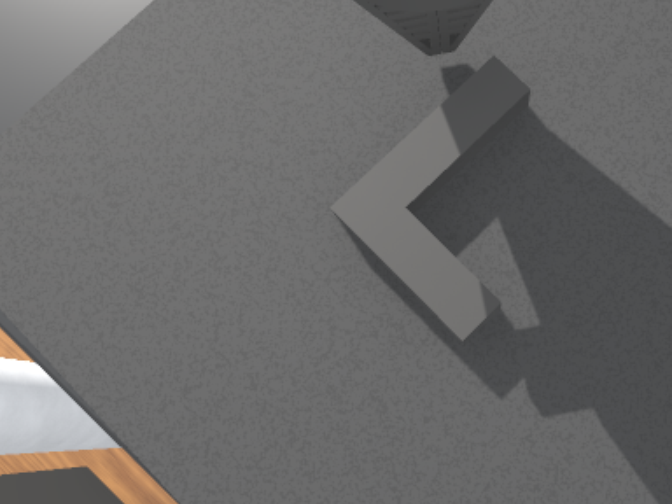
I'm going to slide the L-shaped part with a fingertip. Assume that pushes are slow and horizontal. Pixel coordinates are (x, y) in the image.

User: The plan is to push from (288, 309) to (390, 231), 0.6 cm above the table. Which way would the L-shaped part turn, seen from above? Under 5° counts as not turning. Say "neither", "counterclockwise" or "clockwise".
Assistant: neither
